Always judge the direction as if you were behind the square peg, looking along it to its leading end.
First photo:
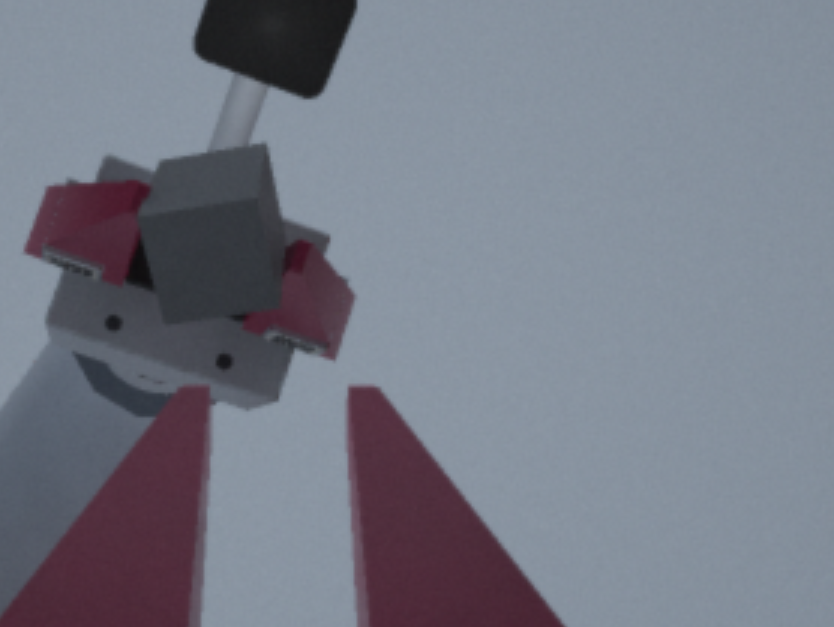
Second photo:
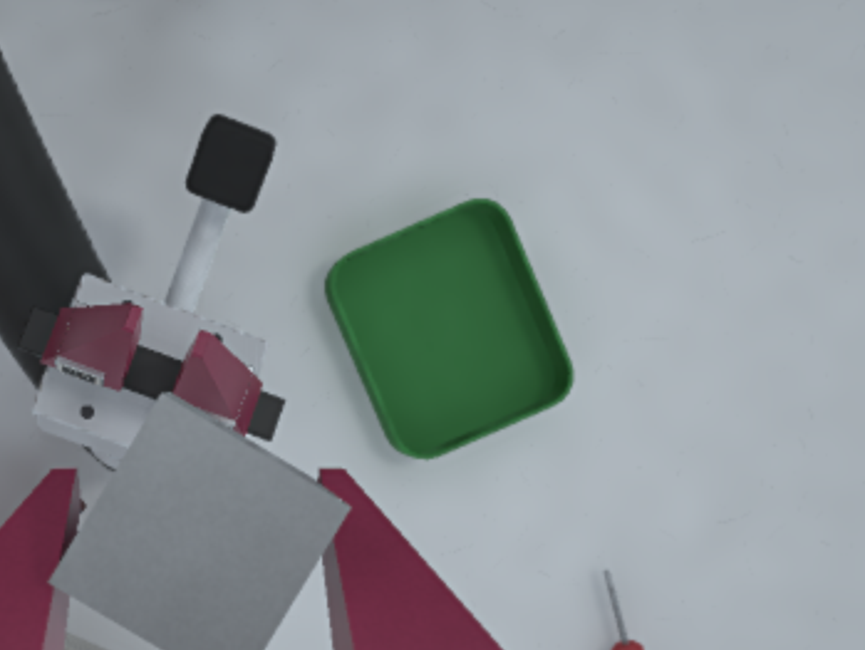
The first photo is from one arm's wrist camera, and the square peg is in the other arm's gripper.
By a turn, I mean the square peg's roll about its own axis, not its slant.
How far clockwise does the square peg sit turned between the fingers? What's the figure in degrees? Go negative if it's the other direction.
31.0
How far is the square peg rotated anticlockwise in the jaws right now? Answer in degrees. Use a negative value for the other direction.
-31.0
